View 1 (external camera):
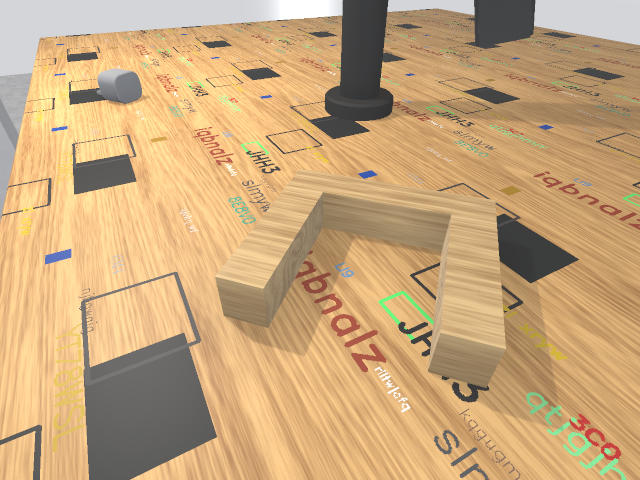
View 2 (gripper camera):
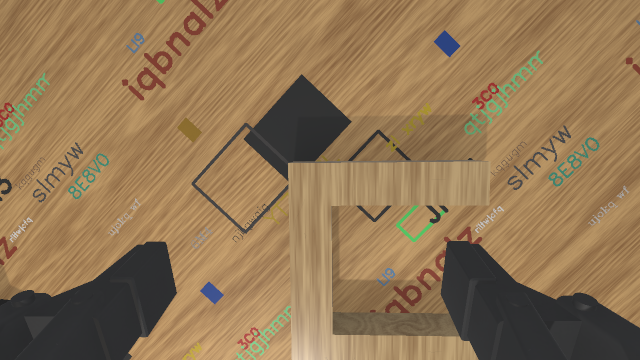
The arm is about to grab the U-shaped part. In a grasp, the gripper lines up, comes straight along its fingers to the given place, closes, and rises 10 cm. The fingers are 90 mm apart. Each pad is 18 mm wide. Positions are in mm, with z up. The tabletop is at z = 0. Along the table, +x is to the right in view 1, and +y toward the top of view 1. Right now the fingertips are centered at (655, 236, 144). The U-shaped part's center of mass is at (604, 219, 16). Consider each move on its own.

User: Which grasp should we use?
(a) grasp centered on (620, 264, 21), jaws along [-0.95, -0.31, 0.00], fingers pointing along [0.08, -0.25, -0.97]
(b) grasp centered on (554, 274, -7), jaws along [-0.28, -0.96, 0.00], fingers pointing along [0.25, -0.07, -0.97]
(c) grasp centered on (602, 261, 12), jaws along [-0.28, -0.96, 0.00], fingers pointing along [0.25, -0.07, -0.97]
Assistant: (c)

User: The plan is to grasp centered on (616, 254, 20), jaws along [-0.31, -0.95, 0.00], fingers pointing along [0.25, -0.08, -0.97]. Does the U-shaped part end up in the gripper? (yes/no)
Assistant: yes

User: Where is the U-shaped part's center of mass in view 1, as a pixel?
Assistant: (375, 241)

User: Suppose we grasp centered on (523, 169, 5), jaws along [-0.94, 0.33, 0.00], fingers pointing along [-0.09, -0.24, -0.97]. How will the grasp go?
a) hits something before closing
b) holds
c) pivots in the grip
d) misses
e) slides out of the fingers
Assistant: b

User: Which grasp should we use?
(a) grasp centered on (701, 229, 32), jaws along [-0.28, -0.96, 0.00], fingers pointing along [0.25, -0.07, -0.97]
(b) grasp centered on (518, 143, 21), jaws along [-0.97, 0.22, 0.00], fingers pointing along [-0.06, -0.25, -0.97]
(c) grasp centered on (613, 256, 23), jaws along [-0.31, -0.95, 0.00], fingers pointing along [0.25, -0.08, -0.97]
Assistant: (c)

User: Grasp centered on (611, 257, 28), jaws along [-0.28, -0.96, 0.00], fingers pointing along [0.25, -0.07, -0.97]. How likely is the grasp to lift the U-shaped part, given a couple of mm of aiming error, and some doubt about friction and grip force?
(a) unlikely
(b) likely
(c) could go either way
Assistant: b
